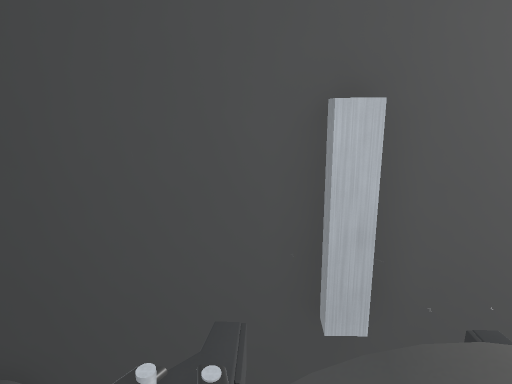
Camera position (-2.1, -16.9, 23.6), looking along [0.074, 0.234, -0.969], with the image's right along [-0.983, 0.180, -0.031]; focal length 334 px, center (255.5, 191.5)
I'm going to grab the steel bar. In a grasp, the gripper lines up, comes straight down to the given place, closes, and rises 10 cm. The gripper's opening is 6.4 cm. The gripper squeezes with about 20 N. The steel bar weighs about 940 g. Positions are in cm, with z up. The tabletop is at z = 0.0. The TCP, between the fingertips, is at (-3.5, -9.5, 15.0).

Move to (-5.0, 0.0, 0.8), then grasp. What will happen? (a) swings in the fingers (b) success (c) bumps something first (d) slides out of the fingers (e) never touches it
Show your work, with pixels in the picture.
Open fingertips: (299, 321) and (382, 324)
Their height above the table: 0.8 cm
Way in: clear.
The fingers overlap it by 1.5 cm from their tips.
Width at the pads: 3.0 cm
Once gripped, the pads press on it head-on.
Weight: about 940 g
Center of mass: (348, 222), 8.2 cm horizontally from the middle of where it's gripped
That's more twist than the pads can resist.
Answer: a

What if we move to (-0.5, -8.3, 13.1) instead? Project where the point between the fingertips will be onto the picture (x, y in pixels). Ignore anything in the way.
(263, 353)

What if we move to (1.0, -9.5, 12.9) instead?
(216, 326)
